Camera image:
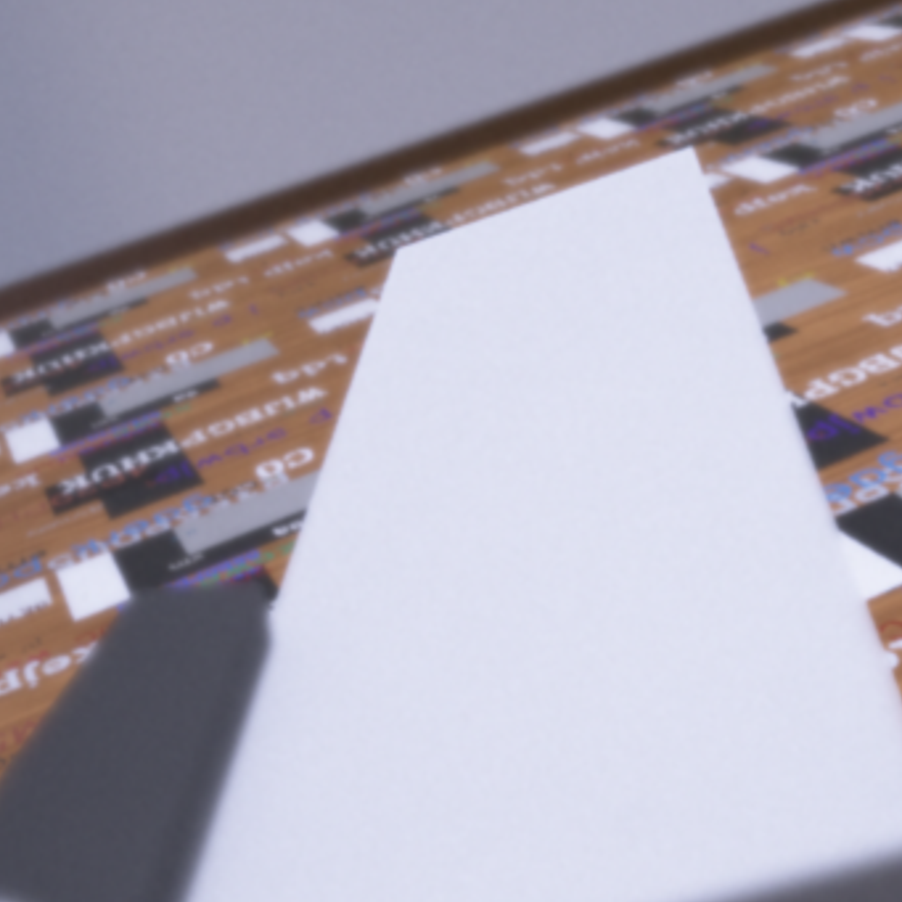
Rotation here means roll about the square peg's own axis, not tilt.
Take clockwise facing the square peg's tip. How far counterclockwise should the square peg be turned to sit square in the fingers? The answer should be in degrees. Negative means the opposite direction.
15
